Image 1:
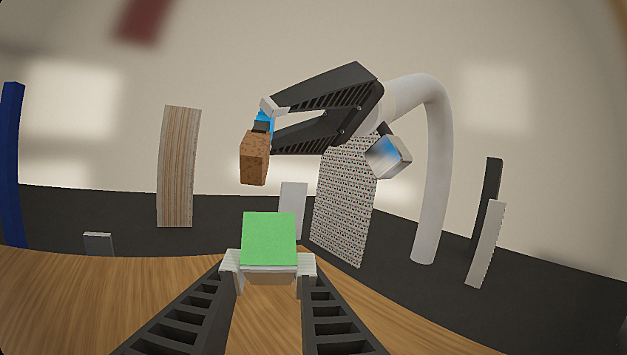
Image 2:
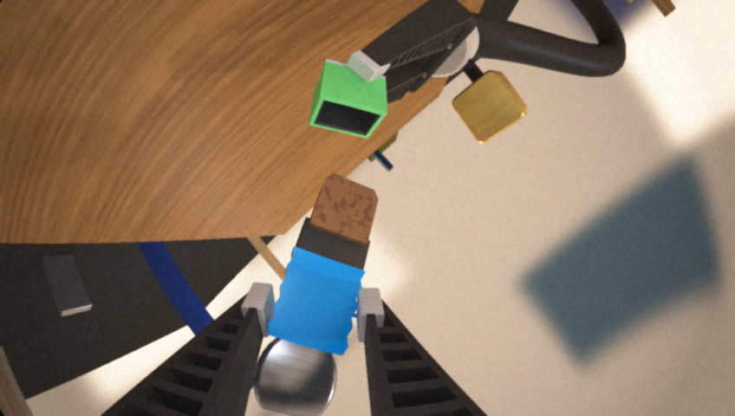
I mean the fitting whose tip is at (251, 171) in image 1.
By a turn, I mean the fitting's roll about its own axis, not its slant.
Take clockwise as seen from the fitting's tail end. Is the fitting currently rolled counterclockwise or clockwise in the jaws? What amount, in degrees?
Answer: 15.7° clockwise

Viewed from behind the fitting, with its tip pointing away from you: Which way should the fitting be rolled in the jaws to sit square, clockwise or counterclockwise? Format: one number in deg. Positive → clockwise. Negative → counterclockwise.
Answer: -15.7

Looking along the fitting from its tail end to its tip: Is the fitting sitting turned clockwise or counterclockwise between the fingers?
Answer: Clockwise
